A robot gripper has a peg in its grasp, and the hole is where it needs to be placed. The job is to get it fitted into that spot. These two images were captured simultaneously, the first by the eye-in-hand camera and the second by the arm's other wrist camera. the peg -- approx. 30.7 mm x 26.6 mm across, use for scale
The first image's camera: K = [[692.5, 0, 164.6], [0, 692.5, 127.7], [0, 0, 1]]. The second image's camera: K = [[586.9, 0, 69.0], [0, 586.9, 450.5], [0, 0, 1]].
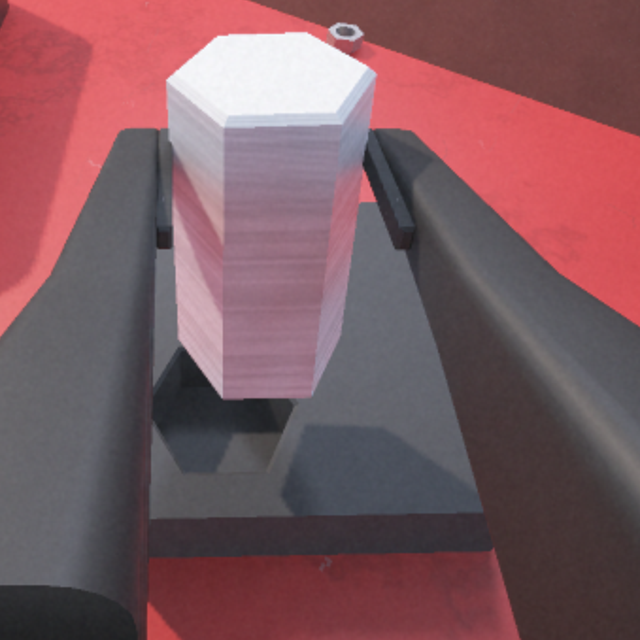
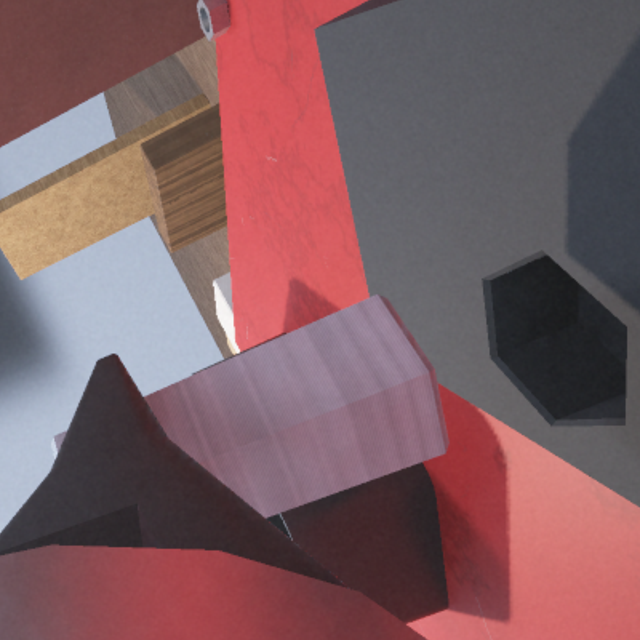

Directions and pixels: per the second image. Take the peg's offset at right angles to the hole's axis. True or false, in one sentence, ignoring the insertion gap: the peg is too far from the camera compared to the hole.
False, it is not too far from the camera.
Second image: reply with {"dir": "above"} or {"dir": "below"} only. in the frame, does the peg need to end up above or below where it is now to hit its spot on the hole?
{"dir": "below"}
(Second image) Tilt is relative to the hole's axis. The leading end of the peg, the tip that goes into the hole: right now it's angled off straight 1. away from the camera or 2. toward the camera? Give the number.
2
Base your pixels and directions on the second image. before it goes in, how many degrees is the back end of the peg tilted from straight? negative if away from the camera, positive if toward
-6°
